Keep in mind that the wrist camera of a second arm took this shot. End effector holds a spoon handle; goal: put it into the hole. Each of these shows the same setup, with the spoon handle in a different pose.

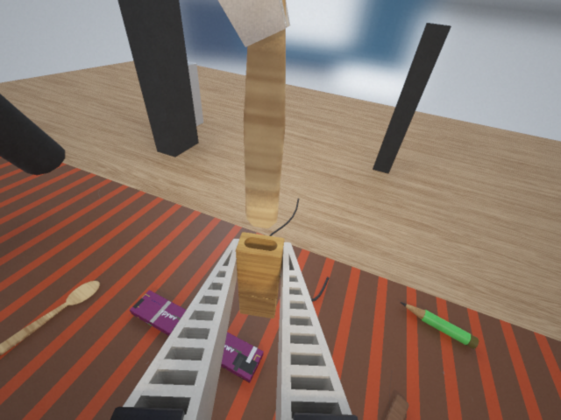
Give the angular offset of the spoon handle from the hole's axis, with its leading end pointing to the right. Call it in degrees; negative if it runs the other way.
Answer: 0.0

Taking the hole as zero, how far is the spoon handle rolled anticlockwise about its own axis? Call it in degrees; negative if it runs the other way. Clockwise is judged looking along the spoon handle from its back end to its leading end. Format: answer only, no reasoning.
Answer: 0.0

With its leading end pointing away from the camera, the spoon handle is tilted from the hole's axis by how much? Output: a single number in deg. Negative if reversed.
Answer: 0.0

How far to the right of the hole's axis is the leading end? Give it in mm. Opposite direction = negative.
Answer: 0.0

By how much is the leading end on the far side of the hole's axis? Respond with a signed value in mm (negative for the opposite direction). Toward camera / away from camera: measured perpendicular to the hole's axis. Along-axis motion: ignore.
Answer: 0.0
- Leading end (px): (261, 225)

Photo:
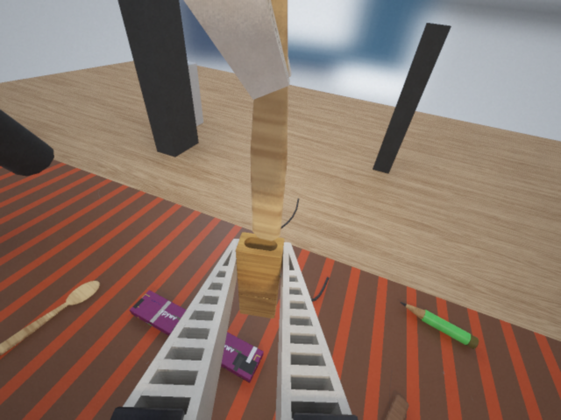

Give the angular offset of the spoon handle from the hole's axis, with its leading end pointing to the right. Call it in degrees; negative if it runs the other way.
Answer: 0.6

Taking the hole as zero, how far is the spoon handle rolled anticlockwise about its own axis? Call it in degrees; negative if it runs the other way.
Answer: -5.0

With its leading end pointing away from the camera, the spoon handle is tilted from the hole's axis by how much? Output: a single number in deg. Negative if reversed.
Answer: 3.5

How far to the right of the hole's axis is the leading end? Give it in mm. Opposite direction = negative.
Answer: 2.4

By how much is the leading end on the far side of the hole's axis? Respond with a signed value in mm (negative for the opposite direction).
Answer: 4.0
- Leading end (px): (266, 237)

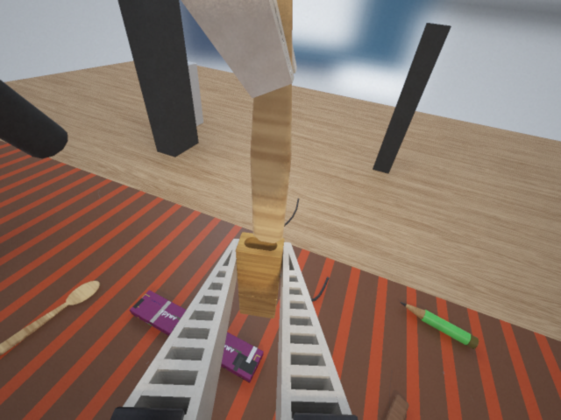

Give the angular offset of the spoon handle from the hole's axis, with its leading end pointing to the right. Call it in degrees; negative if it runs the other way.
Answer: 0.9

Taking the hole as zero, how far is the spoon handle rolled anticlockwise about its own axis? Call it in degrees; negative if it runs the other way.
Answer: -1.8

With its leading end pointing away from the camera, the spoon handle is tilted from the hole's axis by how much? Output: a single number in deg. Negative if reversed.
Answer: 6.7

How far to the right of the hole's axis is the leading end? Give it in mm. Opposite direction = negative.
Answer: 3.2

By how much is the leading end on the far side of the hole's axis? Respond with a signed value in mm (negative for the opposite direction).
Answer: -0.4
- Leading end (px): (267, 239)

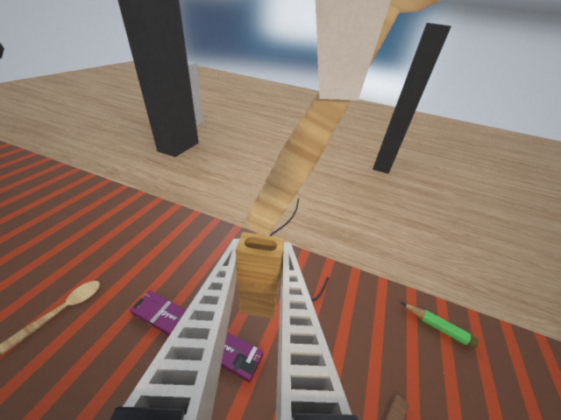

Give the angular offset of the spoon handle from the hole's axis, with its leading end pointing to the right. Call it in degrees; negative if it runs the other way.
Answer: -20.2

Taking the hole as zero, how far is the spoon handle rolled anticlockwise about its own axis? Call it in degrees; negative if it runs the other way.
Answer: -1.2

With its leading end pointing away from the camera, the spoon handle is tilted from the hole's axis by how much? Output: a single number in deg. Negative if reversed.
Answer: 5.3

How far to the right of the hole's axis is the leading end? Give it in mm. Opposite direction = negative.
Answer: -2.5

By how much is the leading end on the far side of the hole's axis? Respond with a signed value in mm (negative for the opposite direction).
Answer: 5.0
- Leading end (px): (255, 230)

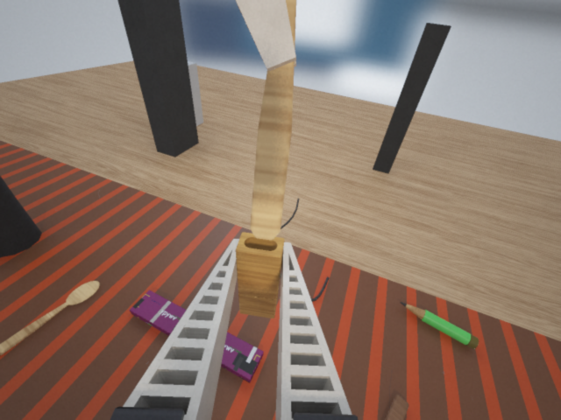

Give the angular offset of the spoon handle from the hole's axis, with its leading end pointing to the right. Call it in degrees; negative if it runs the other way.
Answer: -3.2

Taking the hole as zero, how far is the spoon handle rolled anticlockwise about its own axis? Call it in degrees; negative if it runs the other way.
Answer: 0.2

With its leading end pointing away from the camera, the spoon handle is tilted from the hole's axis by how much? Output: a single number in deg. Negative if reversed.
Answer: -24.3

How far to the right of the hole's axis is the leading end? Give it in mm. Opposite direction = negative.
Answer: 1.4

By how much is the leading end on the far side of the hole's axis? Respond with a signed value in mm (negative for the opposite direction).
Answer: -2.3
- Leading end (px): (264, 237)

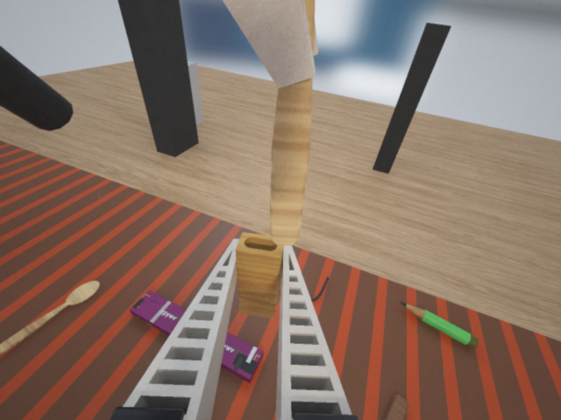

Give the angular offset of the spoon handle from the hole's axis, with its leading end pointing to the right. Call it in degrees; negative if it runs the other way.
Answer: 1.6

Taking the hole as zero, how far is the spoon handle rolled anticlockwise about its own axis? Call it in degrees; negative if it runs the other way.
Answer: 5.0

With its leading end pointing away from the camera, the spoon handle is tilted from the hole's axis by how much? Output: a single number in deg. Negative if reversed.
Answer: -4.4

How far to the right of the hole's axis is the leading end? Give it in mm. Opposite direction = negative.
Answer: 10.6

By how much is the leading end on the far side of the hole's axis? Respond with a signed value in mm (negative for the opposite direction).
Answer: -1.5
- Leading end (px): (283, 243)
